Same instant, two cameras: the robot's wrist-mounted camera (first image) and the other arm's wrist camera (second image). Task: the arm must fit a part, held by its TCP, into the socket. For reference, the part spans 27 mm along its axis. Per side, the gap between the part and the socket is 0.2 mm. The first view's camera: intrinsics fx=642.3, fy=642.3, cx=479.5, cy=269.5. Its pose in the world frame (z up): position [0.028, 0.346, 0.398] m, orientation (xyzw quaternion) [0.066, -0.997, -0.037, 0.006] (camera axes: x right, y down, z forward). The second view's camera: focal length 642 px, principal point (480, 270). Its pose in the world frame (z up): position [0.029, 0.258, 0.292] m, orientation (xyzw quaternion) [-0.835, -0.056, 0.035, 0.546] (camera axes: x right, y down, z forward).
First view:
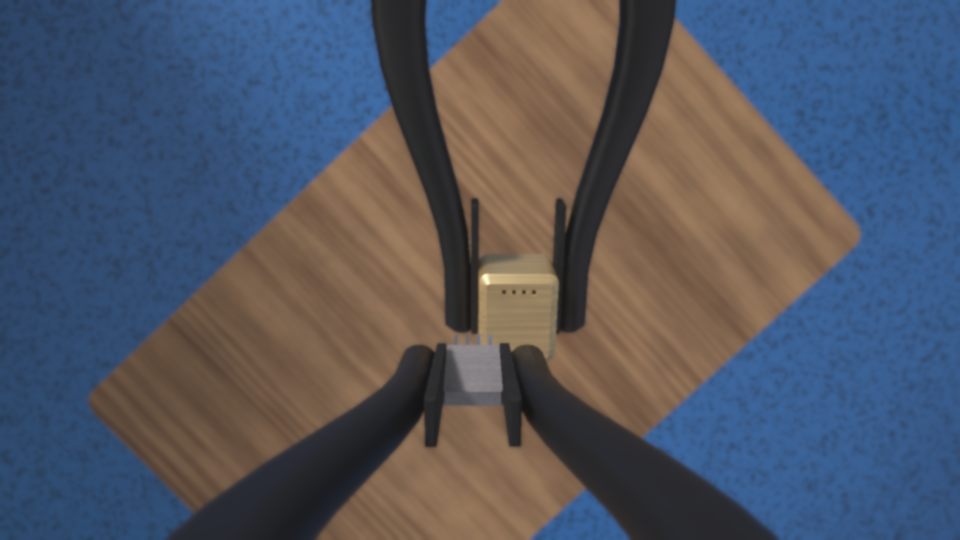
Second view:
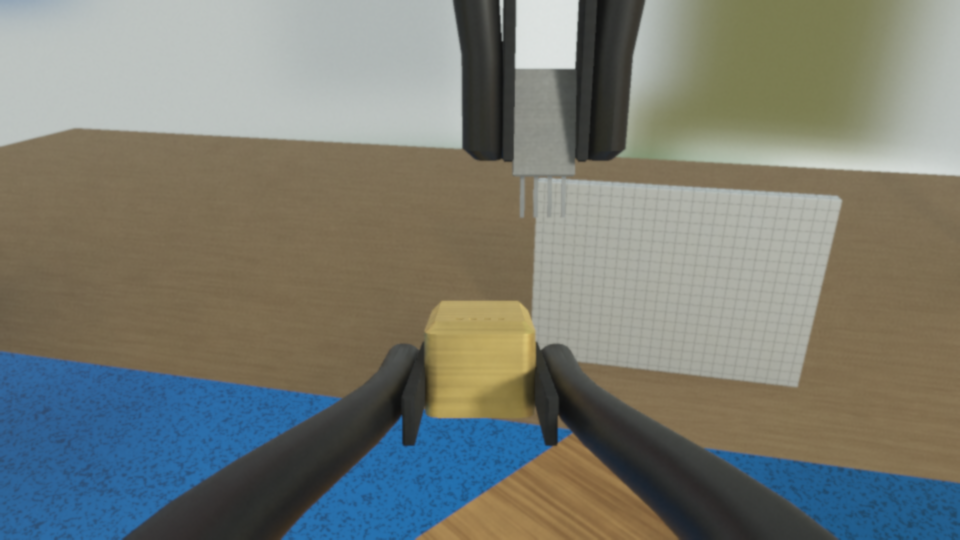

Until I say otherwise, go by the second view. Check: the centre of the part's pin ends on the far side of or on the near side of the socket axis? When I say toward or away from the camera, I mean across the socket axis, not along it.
far side

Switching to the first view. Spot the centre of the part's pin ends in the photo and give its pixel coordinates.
(473, 335)

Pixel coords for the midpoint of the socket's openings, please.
(519, 292)

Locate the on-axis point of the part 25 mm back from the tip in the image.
(473, 394)

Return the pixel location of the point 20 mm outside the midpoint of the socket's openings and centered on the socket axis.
(524, 327)

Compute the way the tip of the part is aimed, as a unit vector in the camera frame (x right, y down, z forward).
[-0.01, -0.35, 0.94]

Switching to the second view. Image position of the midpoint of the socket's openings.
(480, 318)

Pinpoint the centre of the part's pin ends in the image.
(542, 217)

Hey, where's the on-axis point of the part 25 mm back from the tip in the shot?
(544, 78)

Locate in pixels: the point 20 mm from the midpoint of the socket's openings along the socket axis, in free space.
(480, 210)

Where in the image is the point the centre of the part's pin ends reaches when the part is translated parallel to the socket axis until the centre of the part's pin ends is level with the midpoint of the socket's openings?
(541, 315)

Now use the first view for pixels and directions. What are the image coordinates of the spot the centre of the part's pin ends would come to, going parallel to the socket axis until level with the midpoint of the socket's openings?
(473, 303)
